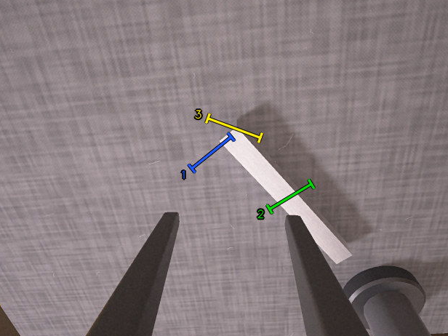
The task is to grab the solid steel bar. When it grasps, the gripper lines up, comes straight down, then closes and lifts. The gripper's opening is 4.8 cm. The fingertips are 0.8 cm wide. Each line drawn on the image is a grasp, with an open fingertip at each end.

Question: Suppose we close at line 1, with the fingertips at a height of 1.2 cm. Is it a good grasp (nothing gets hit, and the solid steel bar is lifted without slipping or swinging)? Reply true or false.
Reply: false
